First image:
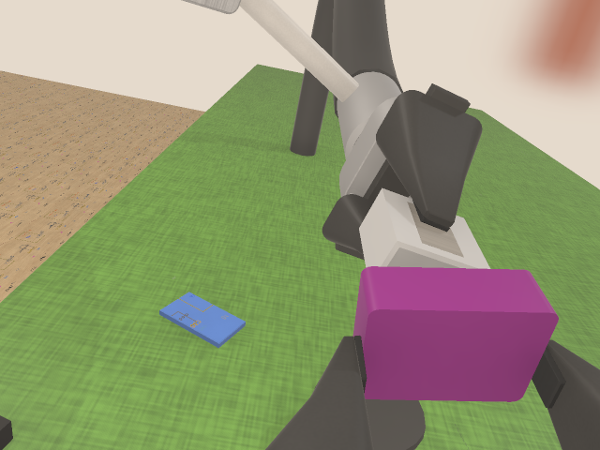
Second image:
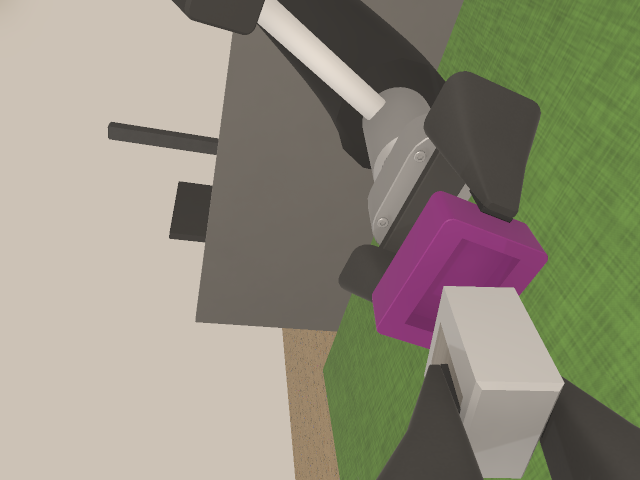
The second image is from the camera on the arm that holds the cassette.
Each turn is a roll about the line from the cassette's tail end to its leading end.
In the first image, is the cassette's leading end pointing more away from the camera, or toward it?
toward

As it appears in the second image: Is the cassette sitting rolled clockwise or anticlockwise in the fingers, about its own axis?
clockwise
